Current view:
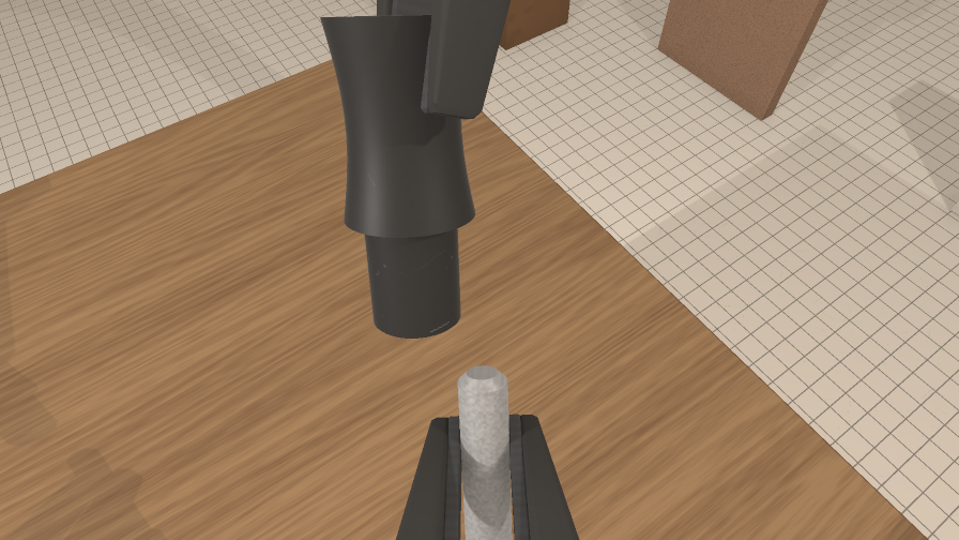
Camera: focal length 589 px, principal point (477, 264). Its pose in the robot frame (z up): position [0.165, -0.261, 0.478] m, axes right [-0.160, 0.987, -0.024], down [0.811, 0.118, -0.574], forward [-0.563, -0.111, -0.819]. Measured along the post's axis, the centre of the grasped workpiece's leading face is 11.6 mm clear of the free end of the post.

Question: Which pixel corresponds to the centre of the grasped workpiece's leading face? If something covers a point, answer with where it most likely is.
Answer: (417, 317)
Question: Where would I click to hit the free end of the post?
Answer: (482, 372)
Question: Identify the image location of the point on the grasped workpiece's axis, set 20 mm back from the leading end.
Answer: (409, 205)
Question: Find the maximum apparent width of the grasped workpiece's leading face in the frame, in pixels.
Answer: 87 px
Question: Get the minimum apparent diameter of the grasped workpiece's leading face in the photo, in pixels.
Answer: 41 px
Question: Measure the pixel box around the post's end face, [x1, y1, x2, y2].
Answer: [466, 365, 498, 379]
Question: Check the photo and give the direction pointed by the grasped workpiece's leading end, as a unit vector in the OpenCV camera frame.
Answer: [0.02, 0.92, 0.40]
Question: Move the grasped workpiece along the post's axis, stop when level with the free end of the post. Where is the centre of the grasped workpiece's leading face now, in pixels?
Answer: (421, 378)
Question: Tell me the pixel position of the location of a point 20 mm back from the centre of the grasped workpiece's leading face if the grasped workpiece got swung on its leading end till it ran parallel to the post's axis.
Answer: (409, 201)
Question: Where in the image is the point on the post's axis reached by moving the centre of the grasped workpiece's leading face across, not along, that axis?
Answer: (479, 311)
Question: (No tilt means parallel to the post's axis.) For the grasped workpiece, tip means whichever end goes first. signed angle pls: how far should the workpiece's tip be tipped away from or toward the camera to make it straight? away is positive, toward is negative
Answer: -8°
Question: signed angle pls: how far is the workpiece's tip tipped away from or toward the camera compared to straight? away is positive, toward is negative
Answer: +8°
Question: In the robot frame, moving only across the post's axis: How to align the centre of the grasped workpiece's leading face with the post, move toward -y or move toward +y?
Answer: +y
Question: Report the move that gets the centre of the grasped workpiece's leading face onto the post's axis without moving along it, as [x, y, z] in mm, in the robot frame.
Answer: [-3.3, 10.3, -1.1]
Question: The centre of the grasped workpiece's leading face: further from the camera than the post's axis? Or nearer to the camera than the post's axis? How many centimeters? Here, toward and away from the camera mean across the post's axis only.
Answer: nearer, 0.10 cm
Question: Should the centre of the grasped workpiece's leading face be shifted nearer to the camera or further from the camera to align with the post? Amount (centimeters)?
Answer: further, 0.10 cm
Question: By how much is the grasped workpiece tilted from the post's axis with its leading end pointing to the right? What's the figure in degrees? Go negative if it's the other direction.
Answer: 0
